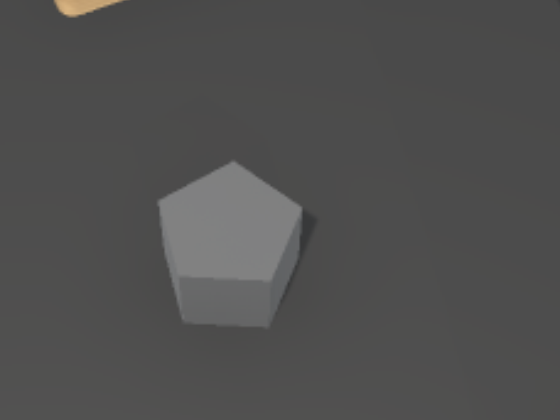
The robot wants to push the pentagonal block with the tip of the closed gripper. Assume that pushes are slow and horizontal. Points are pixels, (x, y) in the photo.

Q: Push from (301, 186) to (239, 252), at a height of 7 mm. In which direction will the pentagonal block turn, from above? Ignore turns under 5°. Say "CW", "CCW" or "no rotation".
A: no rotation
